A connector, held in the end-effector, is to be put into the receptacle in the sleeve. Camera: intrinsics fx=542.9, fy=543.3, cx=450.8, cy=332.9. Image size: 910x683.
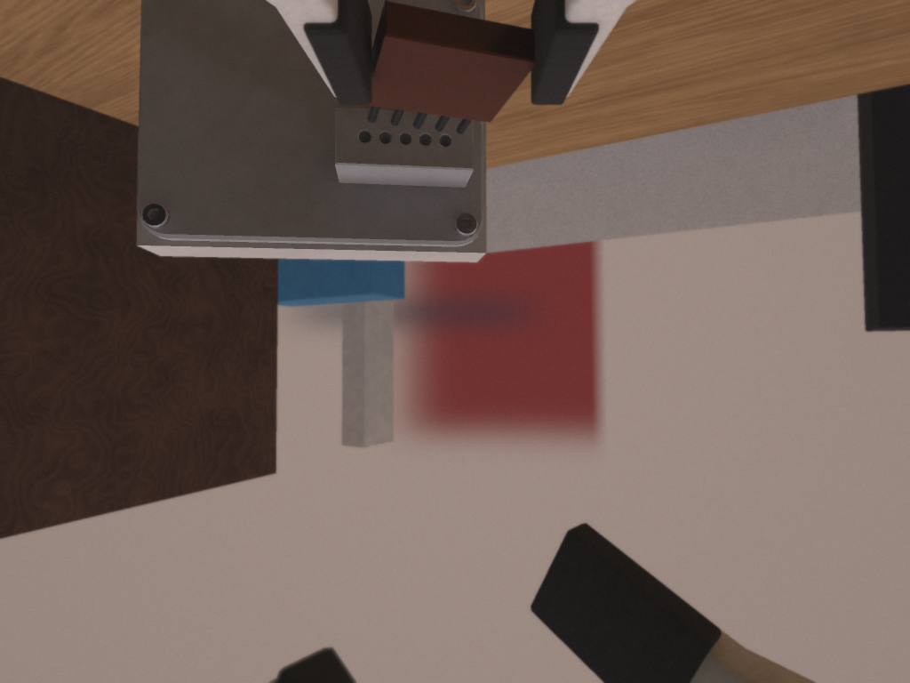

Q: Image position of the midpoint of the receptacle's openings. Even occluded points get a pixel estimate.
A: (405, 138)
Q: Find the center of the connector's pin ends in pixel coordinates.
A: (417, 124)
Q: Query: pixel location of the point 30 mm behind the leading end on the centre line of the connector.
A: (458, 43)
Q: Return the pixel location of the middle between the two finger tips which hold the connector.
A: (451, 59)
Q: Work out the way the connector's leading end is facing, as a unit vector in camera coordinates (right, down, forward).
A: [-0.29, 0.09, 0.95]
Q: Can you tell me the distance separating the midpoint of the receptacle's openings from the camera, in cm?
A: 14.6 cm
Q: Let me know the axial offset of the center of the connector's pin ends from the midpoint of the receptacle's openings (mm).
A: 16.2 mm
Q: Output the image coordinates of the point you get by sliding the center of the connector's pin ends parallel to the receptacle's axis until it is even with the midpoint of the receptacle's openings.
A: (413, 151)
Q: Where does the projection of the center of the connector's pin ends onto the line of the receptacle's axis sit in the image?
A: (408, 109)
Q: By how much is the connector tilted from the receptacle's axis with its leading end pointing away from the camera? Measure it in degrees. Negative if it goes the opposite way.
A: -4
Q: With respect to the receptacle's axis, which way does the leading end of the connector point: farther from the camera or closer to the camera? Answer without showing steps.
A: closer
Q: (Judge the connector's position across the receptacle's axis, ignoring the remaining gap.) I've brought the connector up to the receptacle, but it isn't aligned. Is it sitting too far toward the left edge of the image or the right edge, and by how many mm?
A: The right edge, 2.3 mm
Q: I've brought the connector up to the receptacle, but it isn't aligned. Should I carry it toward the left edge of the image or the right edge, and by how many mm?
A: The left edge, 2.3 mm
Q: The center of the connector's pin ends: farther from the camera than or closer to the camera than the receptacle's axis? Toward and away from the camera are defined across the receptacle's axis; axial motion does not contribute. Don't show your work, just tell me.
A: closer
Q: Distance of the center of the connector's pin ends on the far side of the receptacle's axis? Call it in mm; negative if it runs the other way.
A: -3.0
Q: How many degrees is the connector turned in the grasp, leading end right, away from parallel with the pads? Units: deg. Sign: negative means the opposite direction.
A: -17
